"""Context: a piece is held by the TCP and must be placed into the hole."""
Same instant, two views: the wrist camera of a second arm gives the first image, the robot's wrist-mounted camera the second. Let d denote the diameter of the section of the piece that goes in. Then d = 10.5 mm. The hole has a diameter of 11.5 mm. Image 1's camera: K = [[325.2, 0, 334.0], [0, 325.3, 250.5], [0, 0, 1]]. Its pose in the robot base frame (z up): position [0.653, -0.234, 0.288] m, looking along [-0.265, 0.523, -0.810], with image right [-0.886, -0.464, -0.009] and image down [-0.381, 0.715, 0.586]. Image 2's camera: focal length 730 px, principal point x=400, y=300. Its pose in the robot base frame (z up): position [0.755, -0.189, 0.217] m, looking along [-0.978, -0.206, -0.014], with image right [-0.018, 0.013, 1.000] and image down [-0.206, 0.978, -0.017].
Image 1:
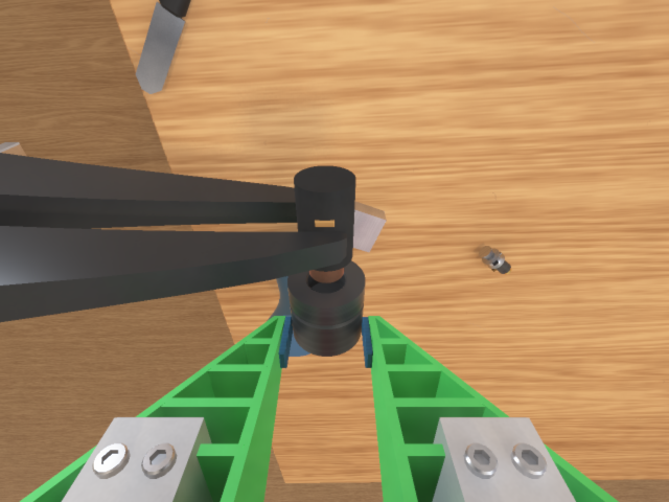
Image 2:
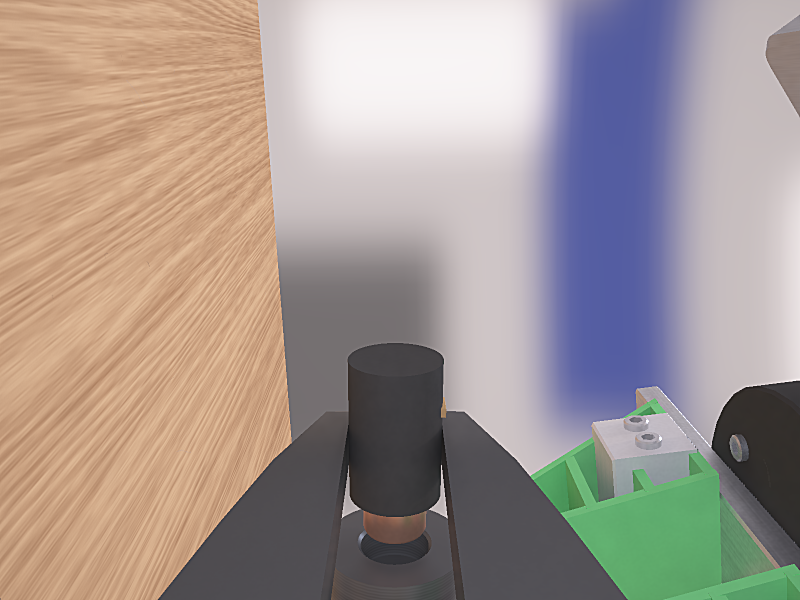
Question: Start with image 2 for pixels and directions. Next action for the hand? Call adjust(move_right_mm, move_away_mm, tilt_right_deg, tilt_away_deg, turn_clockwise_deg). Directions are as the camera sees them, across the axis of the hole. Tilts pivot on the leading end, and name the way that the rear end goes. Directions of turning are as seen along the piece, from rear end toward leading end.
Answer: adjust(0.0, -0.1, 0, 0, 0)
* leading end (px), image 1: x=326, y=271
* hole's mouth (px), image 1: x=326, y=278
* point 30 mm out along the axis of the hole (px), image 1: x=324, y=188
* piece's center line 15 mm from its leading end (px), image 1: x=325, y=229
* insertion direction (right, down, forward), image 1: [0.00, 0.79, 0.61]
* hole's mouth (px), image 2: x=394, y=541
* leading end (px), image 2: x=394, y=526
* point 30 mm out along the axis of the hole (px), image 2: x=395, y=375
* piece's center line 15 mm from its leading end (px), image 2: x=395, y=445
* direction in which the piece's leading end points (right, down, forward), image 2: [-0.01, 0.96, 0.27]
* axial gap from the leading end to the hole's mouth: 0.29 cm
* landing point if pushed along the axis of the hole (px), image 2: x=394, y=541
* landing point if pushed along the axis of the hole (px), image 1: x=326, y=278
